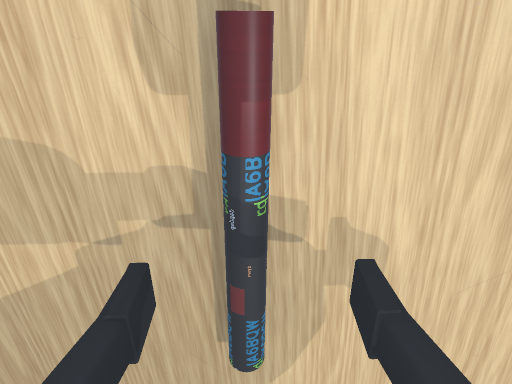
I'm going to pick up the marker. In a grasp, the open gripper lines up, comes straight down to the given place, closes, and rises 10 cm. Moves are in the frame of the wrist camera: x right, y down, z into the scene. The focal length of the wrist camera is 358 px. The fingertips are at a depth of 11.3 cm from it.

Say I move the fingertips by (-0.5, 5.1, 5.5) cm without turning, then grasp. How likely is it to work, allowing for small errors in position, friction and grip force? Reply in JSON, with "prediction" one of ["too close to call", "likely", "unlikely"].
{"prediction": "too close to call"}

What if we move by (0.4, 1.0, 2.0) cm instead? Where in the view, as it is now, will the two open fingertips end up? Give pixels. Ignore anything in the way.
(180, 296) and (348, 293)

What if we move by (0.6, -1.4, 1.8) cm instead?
(183, 234) and (355, 232)

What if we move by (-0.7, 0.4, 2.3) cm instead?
(151, 280) and (316, 277)
